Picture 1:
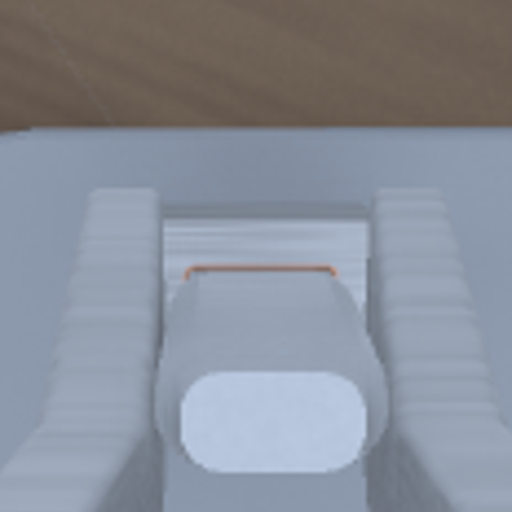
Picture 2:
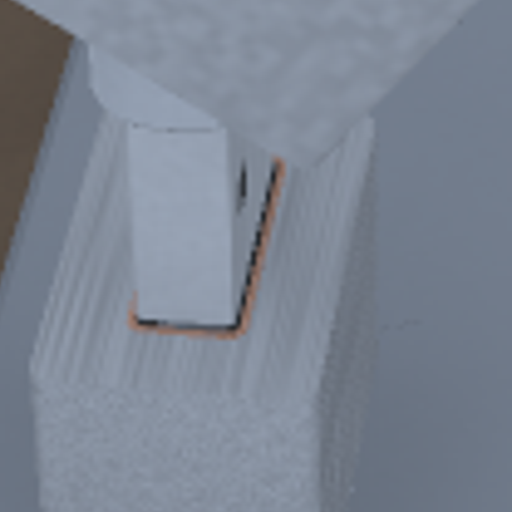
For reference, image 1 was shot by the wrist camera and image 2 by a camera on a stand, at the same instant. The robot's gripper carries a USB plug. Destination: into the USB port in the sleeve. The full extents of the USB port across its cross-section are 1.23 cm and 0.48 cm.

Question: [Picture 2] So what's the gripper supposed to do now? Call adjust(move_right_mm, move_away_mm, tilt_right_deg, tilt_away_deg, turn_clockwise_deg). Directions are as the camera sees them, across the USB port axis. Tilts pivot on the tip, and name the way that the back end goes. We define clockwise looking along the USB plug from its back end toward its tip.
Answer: adjust(0.1, 0.0, 0, 0, 0)
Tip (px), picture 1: [260, 297]
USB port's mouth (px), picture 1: [261, 297]
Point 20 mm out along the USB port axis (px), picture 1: [266, 338]
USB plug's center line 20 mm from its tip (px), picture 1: [264, 338]
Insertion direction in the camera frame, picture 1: [0.00, 0.03, 1.00]
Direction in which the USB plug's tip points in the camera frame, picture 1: [0.00, 0.03, 1.00]
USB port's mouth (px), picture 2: [208, 242]
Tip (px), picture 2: [206, 239]
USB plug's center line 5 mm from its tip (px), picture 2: [203, 155]
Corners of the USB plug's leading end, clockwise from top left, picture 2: [180, 152], [275, 160], [234, 330], [135, 322]
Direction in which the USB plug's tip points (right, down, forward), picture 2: [-0.04, 0.76, 0.65]
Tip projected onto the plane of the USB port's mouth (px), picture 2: [206, 242]
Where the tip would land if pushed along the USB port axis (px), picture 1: [260, 297]
